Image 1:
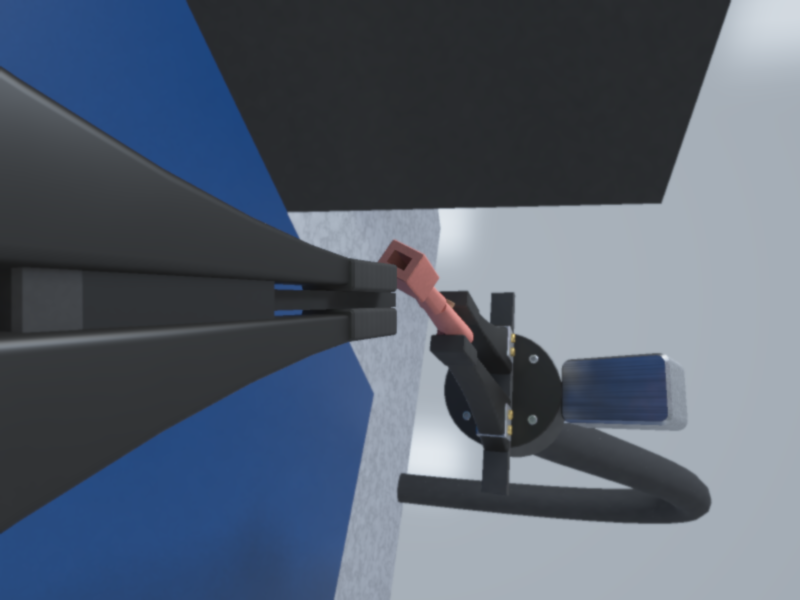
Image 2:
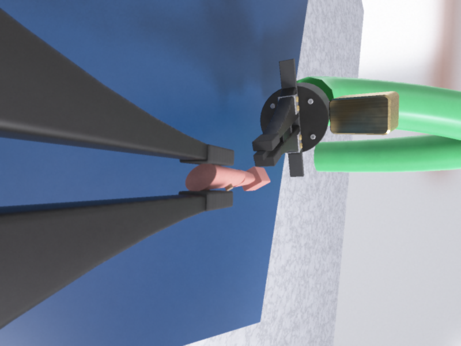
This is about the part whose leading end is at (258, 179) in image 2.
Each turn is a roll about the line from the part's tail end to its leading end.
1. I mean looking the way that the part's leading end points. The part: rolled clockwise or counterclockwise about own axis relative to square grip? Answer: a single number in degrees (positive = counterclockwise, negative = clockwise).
+29

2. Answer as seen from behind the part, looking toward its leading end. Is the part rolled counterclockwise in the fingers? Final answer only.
Yes
